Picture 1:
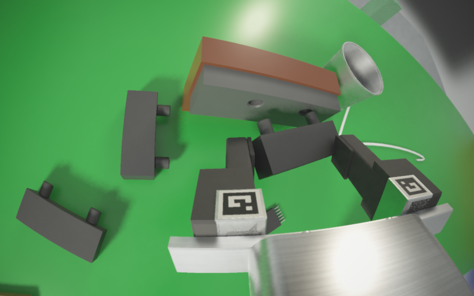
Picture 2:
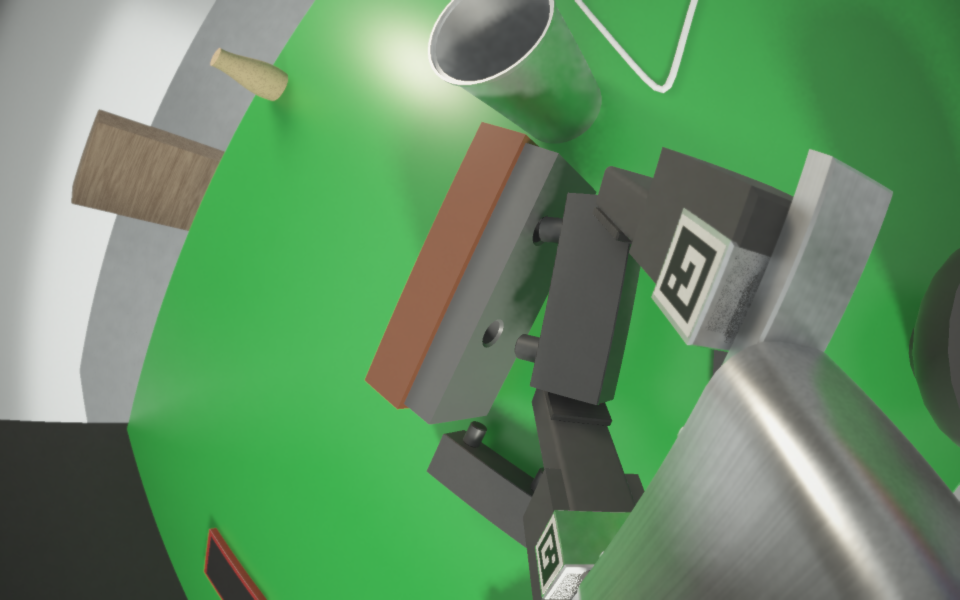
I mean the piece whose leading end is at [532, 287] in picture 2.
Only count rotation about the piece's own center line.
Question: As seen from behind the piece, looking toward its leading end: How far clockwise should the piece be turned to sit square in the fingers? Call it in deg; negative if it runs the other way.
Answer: -21.3
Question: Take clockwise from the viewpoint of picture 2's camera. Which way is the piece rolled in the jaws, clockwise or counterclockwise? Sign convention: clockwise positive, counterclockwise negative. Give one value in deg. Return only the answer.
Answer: +21.3
